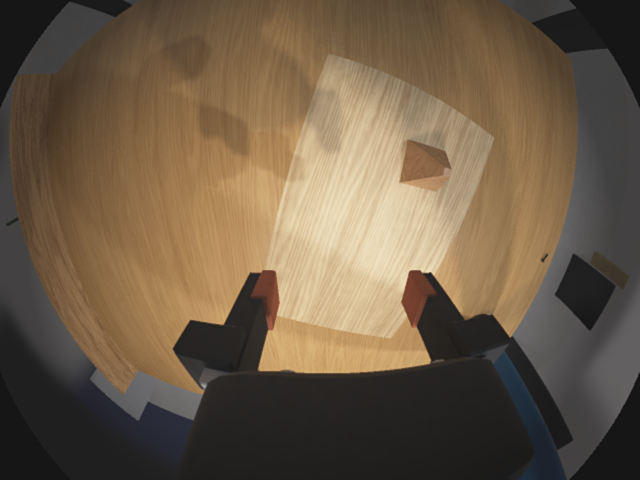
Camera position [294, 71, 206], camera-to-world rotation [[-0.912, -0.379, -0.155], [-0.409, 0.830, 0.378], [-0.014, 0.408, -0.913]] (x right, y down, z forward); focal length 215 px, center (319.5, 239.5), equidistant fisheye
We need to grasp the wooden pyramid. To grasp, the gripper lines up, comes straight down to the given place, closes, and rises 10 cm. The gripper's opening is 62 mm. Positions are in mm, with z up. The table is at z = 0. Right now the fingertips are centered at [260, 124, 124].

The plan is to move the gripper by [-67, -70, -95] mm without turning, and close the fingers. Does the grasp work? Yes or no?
Yes

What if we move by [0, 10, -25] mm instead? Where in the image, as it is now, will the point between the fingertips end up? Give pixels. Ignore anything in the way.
[332, 275]
